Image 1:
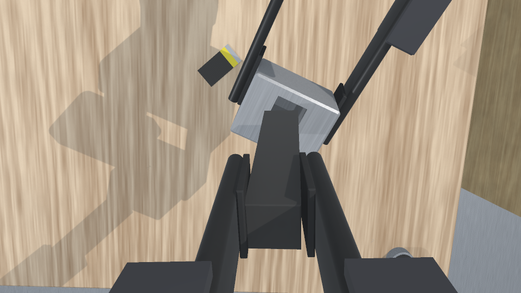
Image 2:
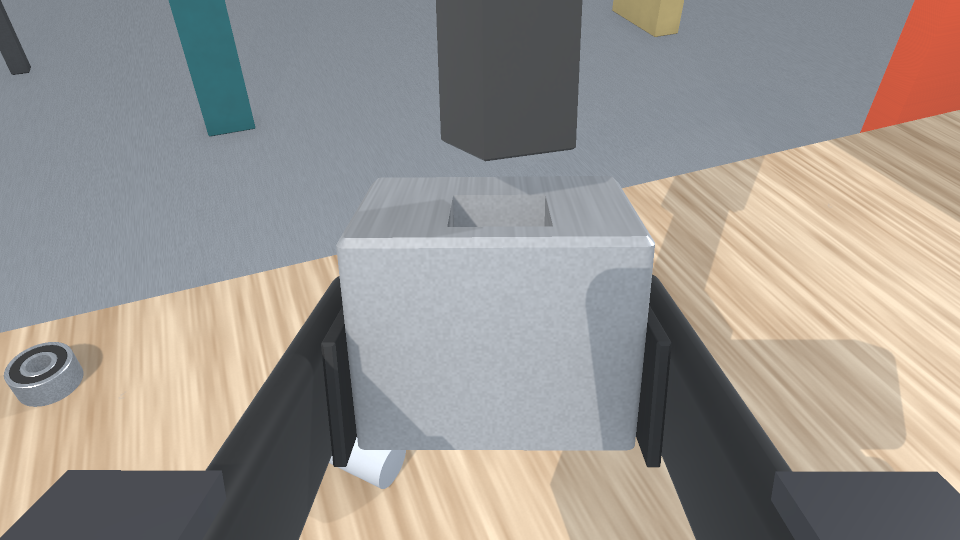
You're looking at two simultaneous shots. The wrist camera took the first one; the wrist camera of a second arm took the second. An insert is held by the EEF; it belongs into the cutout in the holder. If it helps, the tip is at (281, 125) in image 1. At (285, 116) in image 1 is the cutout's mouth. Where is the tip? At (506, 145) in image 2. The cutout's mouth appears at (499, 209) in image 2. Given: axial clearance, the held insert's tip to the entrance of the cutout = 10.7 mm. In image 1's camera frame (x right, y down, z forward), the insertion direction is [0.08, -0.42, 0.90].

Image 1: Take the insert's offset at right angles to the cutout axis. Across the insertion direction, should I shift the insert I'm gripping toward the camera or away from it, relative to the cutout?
I should shift it toward the camera.
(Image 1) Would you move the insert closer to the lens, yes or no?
Yes
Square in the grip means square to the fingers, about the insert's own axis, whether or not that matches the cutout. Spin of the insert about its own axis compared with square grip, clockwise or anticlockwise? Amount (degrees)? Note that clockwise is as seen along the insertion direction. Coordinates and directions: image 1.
0°
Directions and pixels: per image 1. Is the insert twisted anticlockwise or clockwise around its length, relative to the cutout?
Anticlockwise
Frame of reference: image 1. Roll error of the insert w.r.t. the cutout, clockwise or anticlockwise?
Anticlockwise
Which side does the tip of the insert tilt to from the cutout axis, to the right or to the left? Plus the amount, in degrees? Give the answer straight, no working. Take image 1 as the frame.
0°
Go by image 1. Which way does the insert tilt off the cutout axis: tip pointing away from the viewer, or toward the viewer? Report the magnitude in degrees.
0°
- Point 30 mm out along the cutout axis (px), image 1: (284, 138)
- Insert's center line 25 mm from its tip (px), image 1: (279, 146)
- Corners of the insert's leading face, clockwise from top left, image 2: (441, 141), (524, 131), (575, 149), (484, 162)
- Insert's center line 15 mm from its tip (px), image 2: (506, 52)
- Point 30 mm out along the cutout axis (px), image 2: (499, 25)
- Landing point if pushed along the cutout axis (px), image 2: (506, 206)
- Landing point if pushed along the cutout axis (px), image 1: (282, 118)
